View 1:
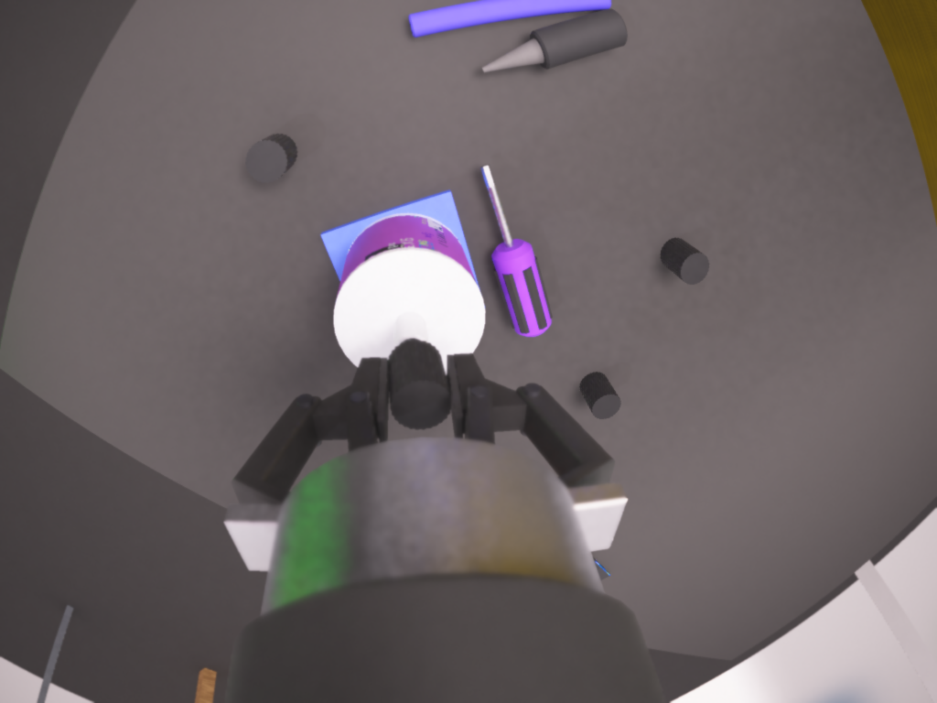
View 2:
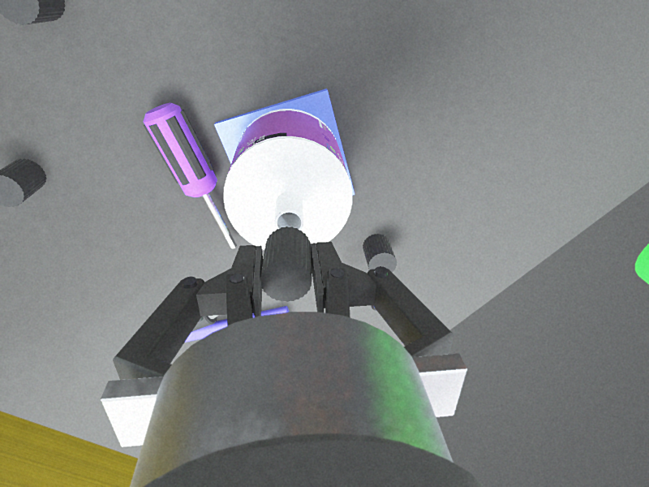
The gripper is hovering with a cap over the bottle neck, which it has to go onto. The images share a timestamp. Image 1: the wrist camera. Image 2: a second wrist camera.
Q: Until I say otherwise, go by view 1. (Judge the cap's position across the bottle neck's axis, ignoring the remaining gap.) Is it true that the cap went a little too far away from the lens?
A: No
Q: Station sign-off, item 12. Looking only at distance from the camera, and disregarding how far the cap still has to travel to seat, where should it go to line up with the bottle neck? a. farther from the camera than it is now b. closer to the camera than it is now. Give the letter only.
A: a
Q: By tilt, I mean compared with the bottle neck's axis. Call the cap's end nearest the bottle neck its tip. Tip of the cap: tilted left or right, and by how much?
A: Left by 2°
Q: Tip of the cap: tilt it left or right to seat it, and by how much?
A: Right by 2°
